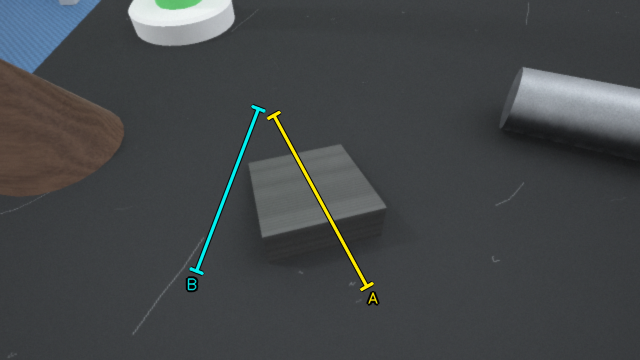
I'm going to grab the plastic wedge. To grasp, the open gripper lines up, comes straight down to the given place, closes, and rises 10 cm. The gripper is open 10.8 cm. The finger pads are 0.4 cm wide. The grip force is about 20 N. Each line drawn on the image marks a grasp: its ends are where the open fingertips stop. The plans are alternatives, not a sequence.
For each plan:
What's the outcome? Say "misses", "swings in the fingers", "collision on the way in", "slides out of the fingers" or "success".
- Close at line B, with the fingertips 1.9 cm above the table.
misses
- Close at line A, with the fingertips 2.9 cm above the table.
misses
